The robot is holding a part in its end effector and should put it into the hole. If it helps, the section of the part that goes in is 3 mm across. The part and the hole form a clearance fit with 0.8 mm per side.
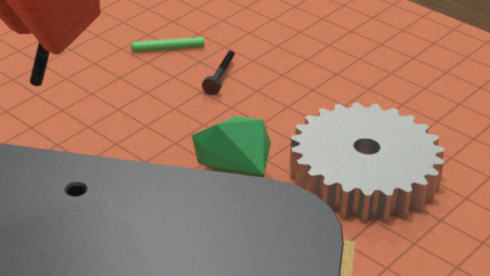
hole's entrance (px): [76, 189]
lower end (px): [35, 82]
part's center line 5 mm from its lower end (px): [40, 64]
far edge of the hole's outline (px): [75, 183]
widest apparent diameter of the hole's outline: 18 px
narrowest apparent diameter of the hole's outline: 12 px
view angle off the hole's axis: 50 degrees
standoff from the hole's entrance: 36.9 mm
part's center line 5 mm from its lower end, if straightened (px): [33, 64]
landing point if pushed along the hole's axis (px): [49, 206]
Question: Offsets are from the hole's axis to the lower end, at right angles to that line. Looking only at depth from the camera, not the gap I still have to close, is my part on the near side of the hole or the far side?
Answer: It's on the near side.
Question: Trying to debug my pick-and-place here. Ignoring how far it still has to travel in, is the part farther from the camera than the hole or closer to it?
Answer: Closer
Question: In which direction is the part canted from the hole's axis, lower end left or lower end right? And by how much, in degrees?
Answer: left, 16 degrees
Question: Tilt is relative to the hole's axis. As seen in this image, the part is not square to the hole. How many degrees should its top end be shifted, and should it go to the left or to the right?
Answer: 16 degrees, to the left
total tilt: 16 degrees
